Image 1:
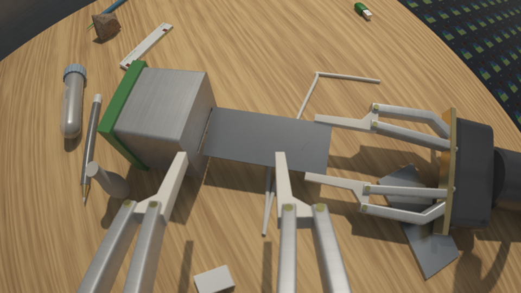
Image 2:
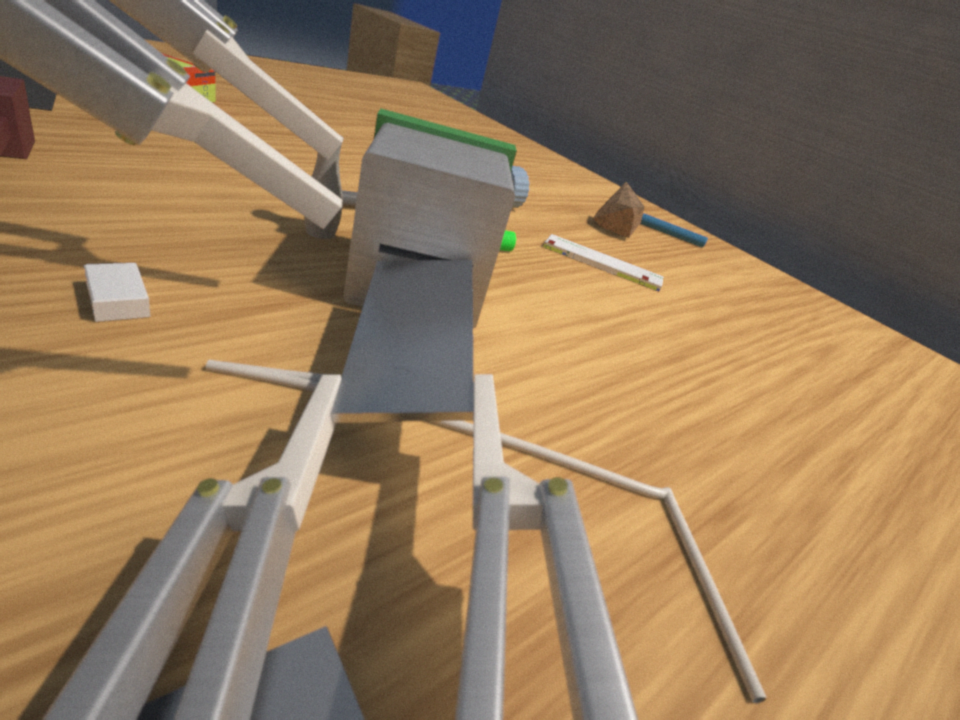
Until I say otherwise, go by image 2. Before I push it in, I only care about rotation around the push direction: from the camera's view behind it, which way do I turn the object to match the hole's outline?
Clockwise
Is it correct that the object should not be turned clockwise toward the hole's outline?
No
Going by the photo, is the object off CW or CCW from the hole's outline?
It's off 15° CCW.
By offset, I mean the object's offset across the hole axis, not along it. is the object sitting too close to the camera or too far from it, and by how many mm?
too far from the camera, 1.8 mm
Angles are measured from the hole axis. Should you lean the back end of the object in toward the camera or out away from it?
toward
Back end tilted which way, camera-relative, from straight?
Away from the camera.
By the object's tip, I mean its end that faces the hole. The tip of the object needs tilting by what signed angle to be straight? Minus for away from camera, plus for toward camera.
-2°
